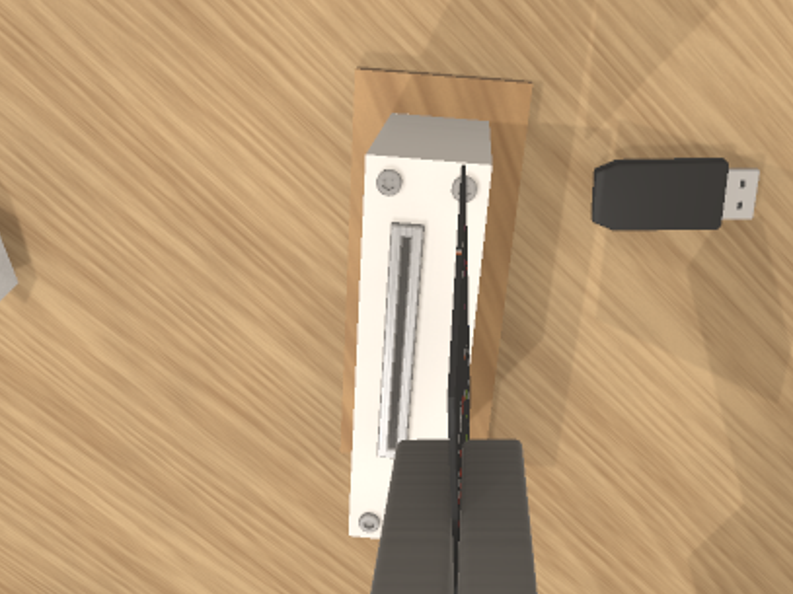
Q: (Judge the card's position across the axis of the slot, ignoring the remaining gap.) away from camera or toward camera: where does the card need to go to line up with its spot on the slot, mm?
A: away from camera, 21.2 mm

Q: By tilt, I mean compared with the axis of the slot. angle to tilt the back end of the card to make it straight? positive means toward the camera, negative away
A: +6°

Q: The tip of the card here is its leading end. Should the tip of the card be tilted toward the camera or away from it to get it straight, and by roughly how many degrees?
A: Away from the camera, 6°

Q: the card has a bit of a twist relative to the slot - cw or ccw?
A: ccw

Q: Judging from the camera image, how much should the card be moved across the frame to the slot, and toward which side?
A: 13.3 mm toward the left

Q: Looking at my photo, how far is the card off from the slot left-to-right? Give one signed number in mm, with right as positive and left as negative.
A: +13.3 mm
